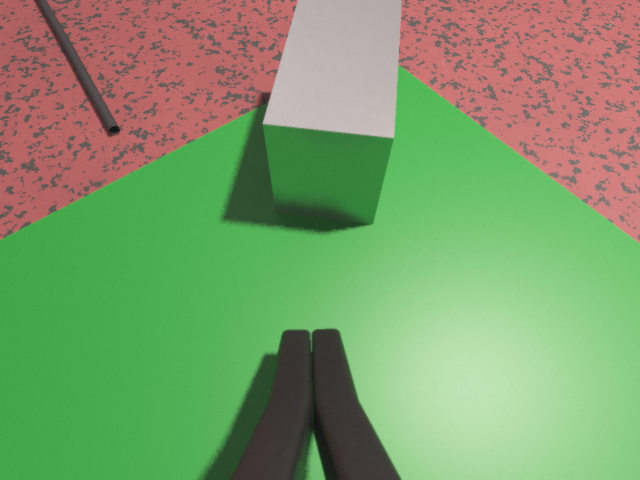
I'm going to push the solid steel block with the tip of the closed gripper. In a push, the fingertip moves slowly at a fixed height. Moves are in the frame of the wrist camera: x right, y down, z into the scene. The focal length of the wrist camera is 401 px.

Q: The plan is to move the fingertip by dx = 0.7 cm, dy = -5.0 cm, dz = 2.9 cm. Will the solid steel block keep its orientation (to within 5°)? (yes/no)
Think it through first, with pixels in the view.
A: The push goes from (311, 347) to (332, 187).
In the view, it goes mostly up.
The center of mass is at (337, 109). Projected to the push's height, it's at (335, 129).
The push's line passes through the center of mass.
Pushing up, through the center of mass, slides it with almost no turn.
Answer: yes

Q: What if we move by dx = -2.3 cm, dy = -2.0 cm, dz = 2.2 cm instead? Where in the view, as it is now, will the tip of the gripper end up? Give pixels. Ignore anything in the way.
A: (247, 272)
